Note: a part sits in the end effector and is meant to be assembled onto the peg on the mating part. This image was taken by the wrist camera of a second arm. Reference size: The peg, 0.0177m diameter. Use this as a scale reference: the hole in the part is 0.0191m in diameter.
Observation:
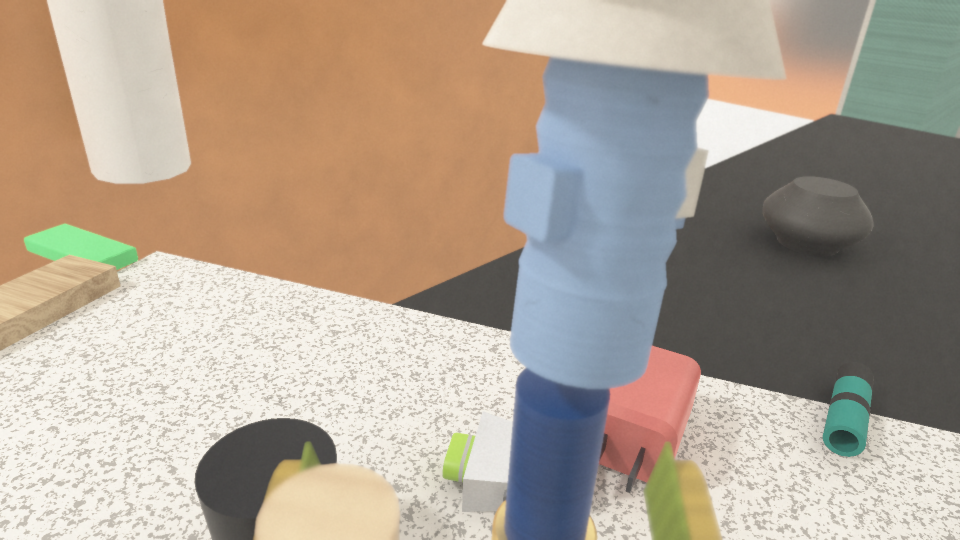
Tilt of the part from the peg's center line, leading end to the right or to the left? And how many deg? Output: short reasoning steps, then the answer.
Leading end at [577, 352]
50 mm back along its center line: [628, 60]
If it were straight, that would be at [617, 63]
The difference has a component of 11.5 px to the right
At about 6.95 px/mm, that's 11.5 / 6.95 = 1.7 mm
Its top leans asin(1.7 / 50) = 2° that way, so its leading end points to the left
Answer: 2° left
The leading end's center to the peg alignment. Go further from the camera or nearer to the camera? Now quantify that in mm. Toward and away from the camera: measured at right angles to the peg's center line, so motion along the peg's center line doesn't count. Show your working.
Leading end at [577, 352], peg at [562, 387]
Gap along the axis ≈ 9.0 mm
Pushed straight on, it lands at [572, 391]
Its miss has a component of 2.2 px nearer to the camera
Scale that way ≈ 3.33 px/mm
Offset = 2.2 / 3.33 = 0.7 mm
Answer: 0.7 mm further
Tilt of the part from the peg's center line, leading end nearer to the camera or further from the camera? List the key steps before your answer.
If it were straight, the part would be seen about 56° from end-on
It's seen about 62° from end-on
Its top leans 62 - 56 = 6° further from the camera, so its leading end points nearer to the camera
Answer: Nearer
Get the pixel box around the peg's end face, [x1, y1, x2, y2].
[515, 360, 610, 419]
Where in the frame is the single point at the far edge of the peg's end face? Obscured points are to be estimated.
[566, 360]
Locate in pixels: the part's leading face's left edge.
[510, 340]
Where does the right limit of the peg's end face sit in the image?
[610, 395]
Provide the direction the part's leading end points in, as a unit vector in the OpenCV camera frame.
[-0.10, 0.92, 0.37]
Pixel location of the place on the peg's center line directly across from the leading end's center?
[567, 348]
